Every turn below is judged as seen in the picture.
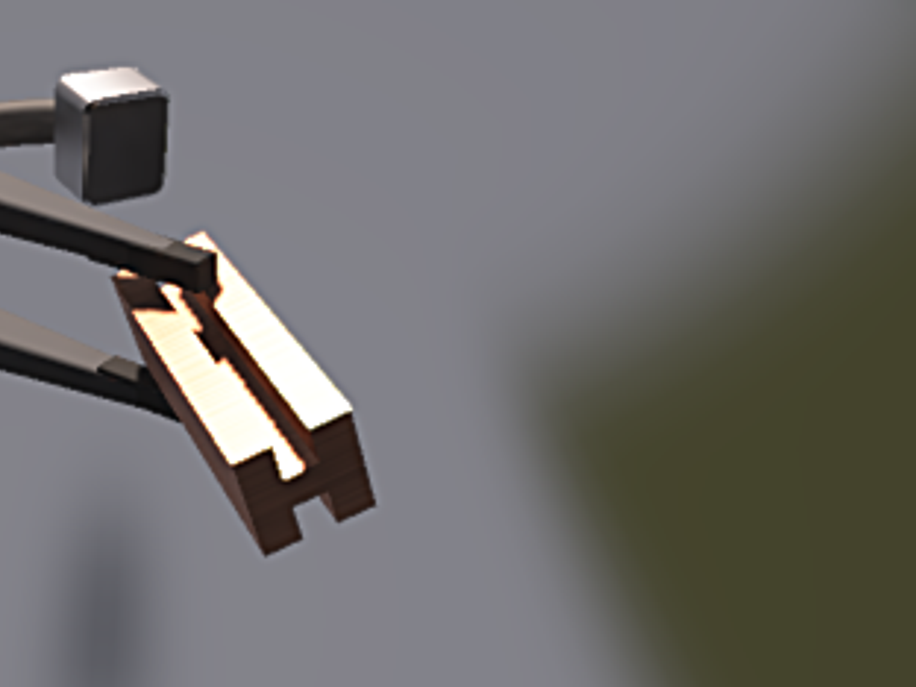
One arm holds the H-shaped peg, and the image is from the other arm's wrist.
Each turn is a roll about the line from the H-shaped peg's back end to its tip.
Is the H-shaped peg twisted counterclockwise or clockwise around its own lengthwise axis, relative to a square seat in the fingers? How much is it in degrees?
16° counterclockwise

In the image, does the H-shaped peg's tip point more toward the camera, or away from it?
Toward

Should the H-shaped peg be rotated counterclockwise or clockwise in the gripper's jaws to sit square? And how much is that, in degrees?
16° clockwise
